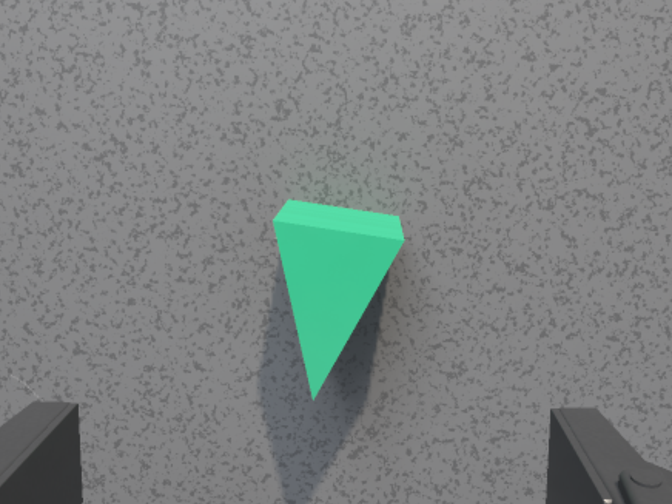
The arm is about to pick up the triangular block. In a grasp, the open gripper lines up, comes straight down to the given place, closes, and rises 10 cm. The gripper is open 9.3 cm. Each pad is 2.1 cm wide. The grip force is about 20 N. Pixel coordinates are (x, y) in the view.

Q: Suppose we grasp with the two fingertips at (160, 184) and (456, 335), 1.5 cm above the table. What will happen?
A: It's held firmly, and lifts cleanly.
